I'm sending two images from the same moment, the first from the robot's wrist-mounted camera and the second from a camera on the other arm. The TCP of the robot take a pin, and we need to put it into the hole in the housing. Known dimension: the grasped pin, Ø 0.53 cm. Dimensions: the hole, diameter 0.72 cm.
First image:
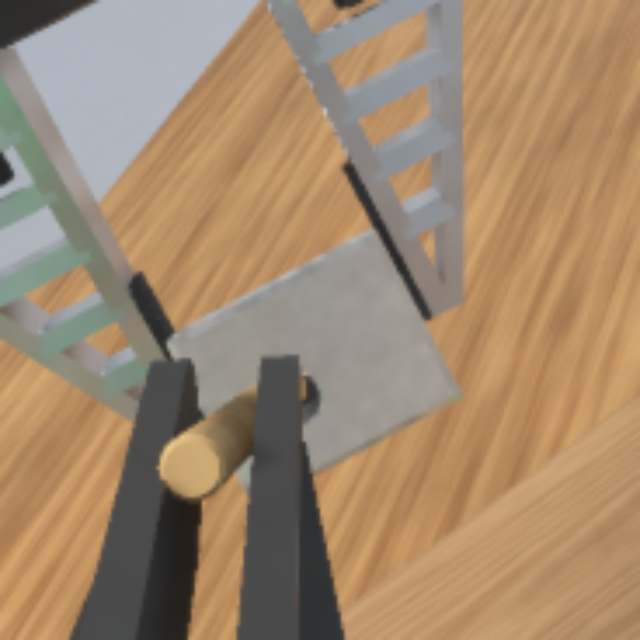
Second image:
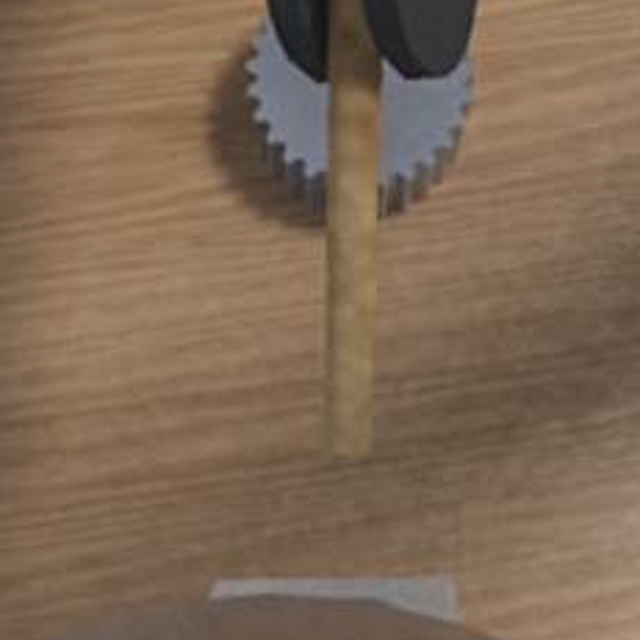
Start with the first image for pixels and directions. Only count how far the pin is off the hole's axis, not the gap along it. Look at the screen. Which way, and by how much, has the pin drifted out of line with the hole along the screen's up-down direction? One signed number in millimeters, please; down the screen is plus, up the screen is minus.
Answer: -4.1 mm
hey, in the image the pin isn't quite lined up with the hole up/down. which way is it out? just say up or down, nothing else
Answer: up
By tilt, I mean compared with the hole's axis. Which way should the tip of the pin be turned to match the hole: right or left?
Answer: Left
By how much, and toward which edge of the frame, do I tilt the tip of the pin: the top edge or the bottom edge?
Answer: 2° toward the top edge
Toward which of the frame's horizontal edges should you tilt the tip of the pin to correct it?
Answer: Toward the top edge
